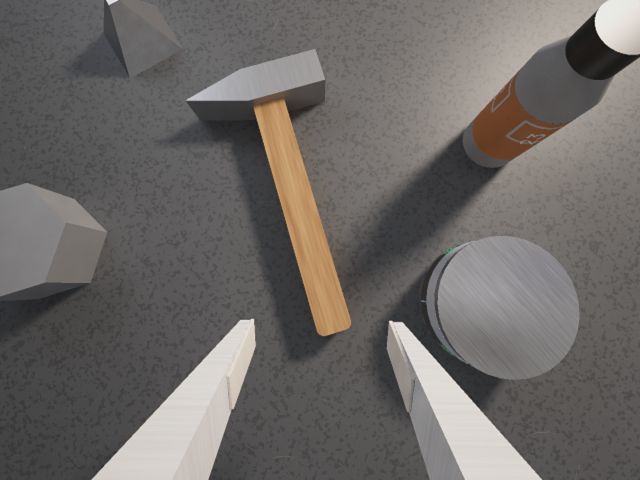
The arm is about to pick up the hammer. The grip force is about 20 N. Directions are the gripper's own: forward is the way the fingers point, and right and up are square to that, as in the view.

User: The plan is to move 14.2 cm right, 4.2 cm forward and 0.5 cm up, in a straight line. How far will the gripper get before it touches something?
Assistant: All the way

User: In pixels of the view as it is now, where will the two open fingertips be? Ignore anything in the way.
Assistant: (514, 285) and (618, 287)
